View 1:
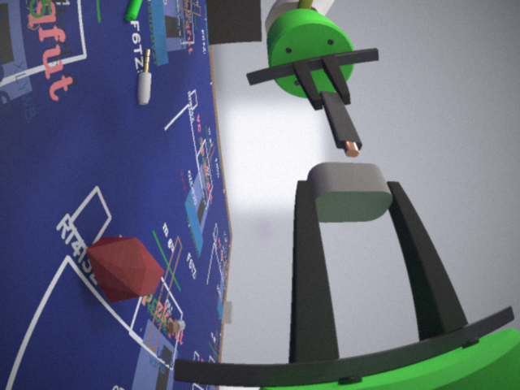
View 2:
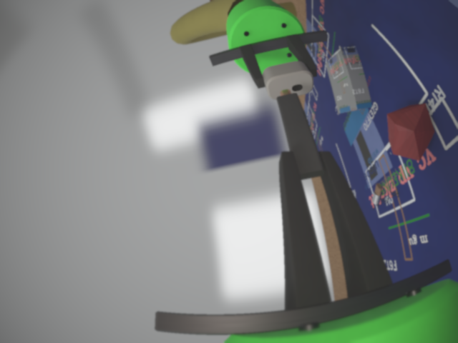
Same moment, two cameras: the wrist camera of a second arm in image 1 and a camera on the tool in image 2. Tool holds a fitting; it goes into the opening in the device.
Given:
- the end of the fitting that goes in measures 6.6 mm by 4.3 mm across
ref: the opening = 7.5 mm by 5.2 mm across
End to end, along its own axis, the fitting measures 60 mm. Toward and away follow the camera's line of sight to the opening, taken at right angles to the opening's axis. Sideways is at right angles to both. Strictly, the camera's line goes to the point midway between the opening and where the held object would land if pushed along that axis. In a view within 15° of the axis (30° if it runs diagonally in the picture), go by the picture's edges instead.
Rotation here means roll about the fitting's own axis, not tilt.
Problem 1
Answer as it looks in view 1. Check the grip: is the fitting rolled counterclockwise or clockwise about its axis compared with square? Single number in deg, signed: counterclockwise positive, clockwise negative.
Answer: -19
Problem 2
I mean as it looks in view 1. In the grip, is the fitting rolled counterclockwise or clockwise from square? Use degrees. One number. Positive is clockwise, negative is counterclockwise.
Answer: 19
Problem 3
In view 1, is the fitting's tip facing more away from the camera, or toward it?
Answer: toward
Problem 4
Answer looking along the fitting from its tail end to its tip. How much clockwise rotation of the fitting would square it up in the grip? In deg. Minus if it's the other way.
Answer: 19
